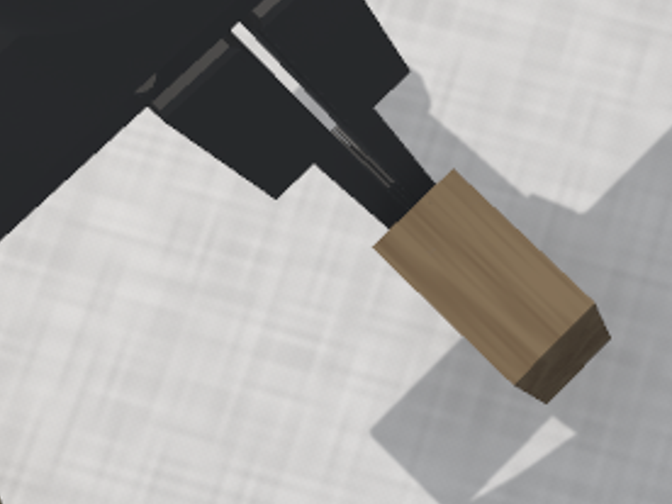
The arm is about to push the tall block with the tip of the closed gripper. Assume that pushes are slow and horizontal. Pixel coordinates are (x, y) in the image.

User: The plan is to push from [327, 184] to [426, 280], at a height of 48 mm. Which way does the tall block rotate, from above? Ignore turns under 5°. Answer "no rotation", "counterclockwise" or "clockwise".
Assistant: counterclockwise
